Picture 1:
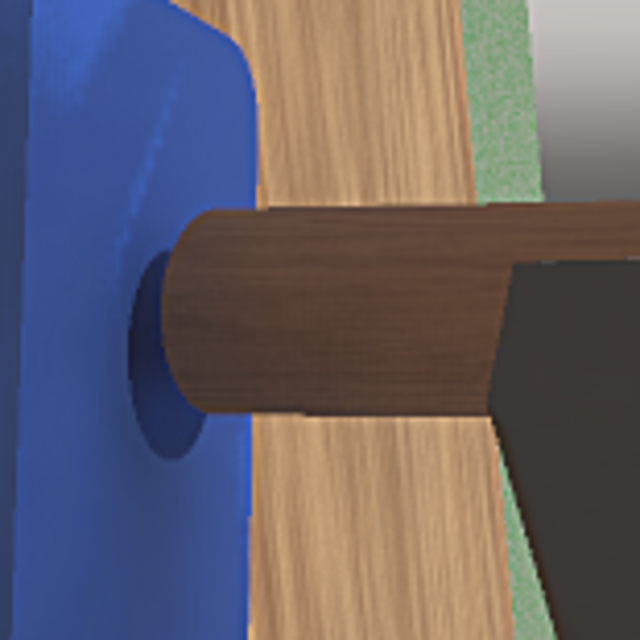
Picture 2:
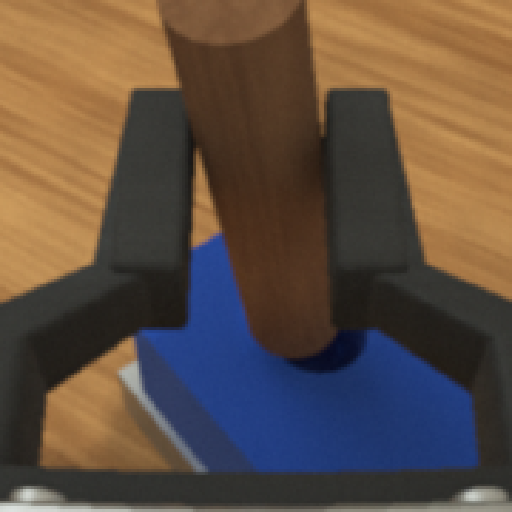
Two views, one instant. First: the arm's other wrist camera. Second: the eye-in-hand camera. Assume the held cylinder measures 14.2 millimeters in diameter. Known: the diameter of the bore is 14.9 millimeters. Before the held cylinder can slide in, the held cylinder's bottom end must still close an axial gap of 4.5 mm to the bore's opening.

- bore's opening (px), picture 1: x=173, y=354
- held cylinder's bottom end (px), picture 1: x=220, y=311
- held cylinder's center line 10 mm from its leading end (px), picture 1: x=354, y=310
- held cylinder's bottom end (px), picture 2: x=294, y=315
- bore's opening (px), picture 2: x=319, y=331
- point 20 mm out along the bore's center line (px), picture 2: x=326, y=256
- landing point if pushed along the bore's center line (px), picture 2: x=293, y=330
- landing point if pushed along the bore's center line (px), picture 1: x=156, y=313
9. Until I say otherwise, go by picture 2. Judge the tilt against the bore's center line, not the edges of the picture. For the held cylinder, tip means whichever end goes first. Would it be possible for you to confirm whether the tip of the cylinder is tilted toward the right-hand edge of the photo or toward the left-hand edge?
It is tilted toward the right-hand edge.
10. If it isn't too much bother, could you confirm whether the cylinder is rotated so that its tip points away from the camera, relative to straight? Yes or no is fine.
Yes
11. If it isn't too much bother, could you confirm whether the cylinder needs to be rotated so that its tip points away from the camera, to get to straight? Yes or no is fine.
No
